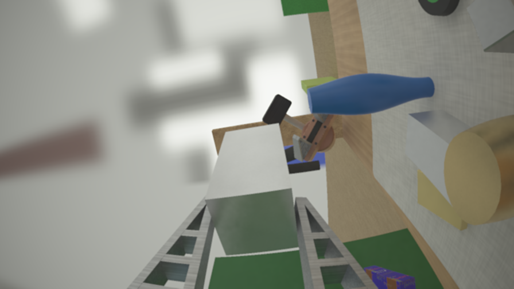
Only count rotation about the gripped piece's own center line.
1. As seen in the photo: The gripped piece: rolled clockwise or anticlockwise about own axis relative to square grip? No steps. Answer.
anticlockwise
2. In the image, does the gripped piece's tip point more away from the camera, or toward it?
away
